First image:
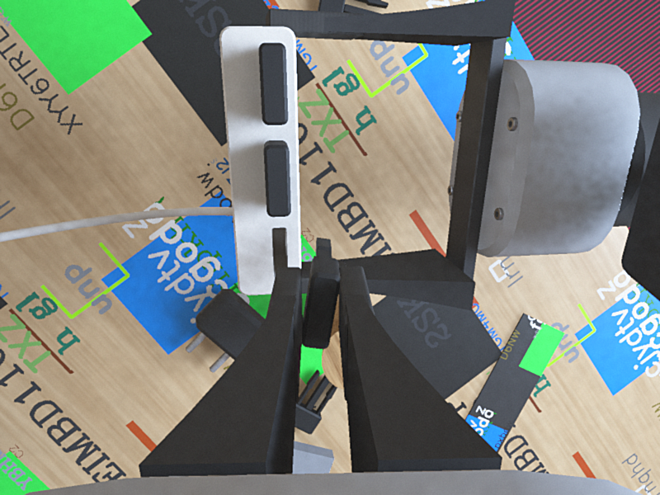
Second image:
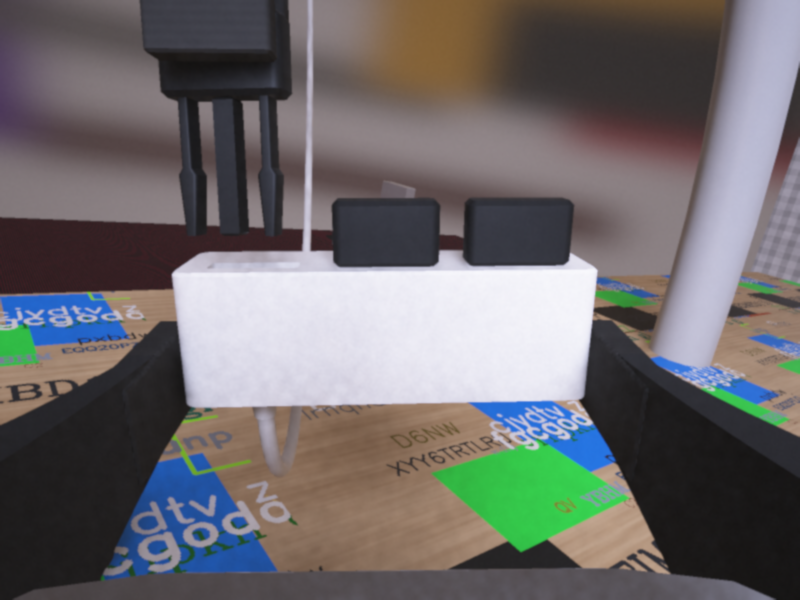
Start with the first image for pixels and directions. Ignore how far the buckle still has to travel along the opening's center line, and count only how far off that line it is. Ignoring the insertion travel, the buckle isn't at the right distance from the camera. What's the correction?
Bring it closer to the camera.

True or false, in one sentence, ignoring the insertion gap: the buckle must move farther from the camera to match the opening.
False, it must not move farther from the camera.

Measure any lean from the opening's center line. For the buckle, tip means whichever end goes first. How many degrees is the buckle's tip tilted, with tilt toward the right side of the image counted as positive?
6°

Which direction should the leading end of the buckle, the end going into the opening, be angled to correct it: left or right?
left

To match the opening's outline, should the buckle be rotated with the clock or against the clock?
against

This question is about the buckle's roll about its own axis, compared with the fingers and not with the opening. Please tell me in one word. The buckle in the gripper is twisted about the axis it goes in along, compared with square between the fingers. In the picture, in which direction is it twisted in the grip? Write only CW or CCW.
CW

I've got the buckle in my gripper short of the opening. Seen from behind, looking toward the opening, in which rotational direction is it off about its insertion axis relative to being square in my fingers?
Clockwise

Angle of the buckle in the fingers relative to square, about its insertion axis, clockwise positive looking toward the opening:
+9°

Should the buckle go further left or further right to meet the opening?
left

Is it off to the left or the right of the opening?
right
